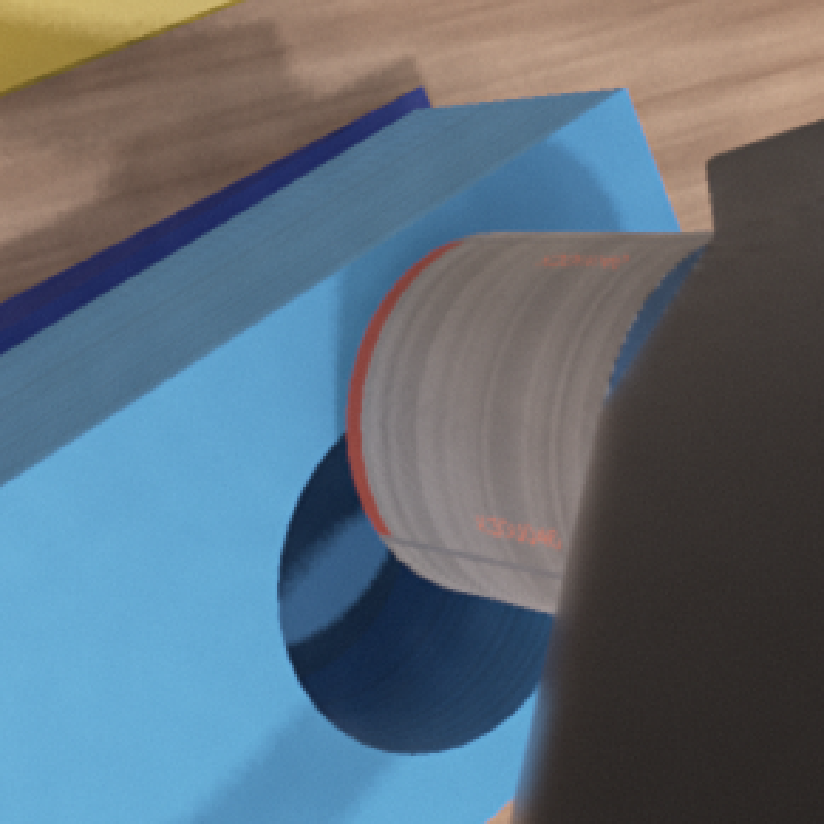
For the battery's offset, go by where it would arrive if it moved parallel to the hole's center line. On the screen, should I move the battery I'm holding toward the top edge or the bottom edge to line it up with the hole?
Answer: bottom

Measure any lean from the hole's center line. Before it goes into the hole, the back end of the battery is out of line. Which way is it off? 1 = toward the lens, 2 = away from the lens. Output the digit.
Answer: 2

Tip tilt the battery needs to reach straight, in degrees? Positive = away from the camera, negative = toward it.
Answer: +2°

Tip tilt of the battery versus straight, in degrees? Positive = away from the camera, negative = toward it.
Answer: -2°

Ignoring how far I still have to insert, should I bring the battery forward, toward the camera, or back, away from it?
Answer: I should bring it forward.

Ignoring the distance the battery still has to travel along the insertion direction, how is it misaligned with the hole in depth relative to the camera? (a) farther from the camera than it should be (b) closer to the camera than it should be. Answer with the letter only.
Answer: a
